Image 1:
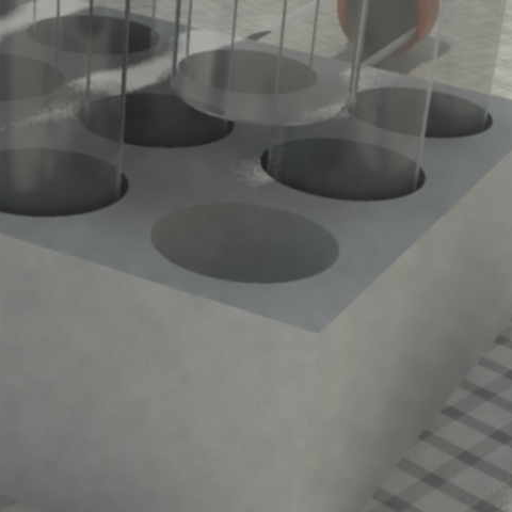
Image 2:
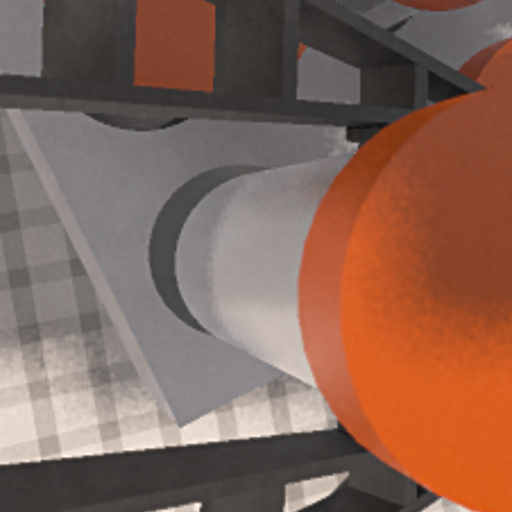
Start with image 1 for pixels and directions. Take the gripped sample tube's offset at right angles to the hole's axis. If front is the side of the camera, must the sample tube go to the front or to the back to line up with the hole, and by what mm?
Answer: To the back, 1.0 mm.

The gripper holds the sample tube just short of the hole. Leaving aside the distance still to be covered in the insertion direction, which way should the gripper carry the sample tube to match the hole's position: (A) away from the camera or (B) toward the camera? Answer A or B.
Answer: A

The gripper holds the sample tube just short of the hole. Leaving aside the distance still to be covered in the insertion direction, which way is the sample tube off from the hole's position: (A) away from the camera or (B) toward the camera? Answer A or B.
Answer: B
